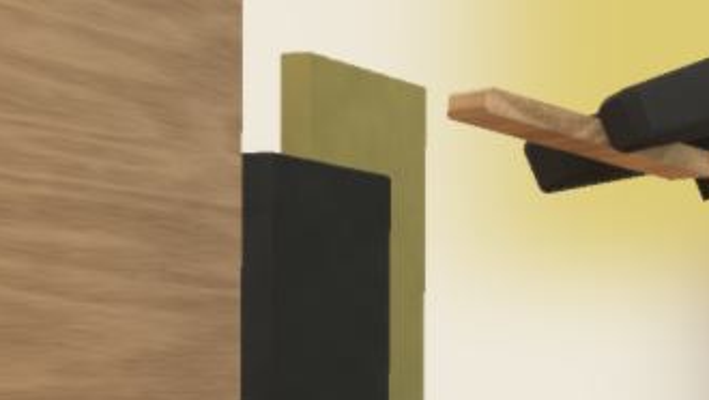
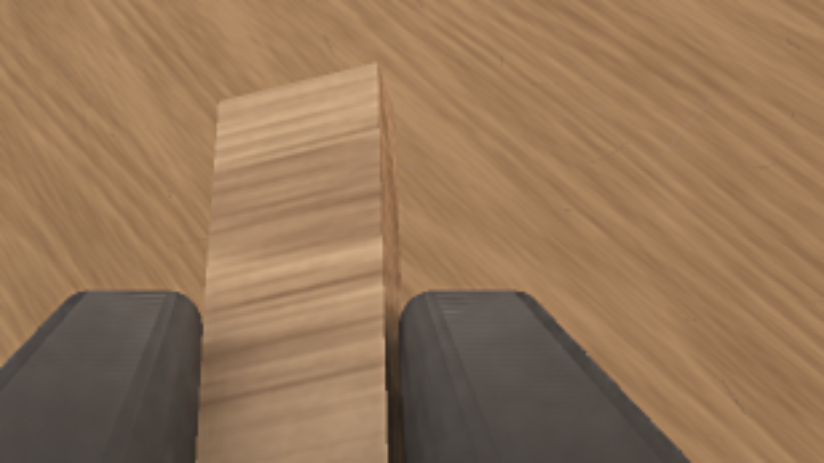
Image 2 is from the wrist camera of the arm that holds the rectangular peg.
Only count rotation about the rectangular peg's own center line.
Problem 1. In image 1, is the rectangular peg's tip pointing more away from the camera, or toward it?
Toward

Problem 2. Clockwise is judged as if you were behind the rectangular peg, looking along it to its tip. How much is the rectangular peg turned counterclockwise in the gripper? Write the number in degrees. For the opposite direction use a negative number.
17
